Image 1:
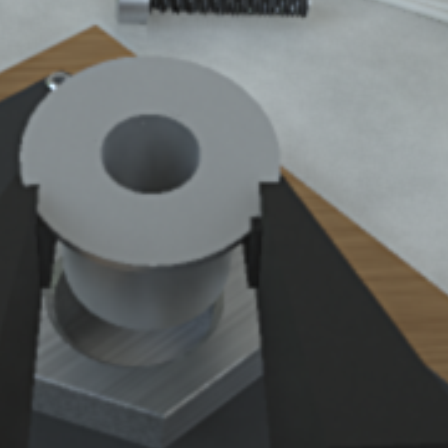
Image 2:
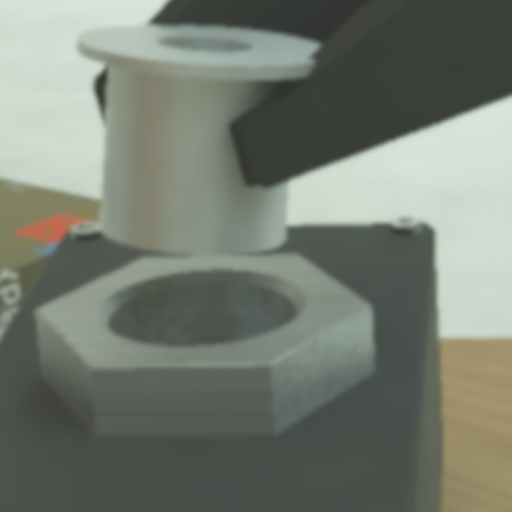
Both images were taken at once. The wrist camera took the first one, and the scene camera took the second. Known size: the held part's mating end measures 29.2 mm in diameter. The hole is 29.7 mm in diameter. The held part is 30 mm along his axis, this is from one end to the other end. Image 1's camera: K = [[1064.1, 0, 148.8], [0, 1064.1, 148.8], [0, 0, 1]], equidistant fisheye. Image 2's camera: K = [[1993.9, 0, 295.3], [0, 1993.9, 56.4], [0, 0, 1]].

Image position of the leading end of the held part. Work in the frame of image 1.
(147, 255)
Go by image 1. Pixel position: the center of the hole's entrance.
(134, 293)
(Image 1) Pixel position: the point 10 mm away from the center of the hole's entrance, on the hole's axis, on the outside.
(136, 258)
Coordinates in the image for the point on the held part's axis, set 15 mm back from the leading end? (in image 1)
(148, 207)
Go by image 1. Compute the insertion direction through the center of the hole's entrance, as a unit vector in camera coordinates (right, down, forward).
[-0.04, 0.72, 0.70]
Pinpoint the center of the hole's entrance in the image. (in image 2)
(202, 306)
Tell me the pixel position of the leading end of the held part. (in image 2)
(192, 231)
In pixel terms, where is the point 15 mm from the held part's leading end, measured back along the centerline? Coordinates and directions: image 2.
(198, 137)
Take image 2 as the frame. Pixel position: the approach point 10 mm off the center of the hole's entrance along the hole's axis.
(197, 246)
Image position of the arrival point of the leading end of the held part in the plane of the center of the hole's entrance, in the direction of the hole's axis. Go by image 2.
(197, 302)
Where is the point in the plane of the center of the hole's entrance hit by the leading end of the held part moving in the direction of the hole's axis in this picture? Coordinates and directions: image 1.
(144, 297)
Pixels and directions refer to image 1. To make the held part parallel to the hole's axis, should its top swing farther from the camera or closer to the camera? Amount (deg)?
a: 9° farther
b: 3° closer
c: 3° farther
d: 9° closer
a
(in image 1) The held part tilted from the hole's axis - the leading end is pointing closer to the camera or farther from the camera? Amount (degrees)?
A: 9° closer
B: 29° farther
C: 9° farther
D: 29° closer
C
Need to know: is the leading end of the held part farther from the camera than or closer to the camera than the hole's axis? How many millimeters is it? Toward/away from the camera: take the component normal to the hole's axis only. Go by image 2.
2 mm farther
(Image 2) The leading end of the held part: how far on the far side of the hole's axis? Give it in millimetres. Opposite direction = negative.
2
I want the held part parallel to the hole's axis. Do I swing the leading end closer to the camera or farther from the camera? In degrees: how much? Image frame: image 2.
5° farther
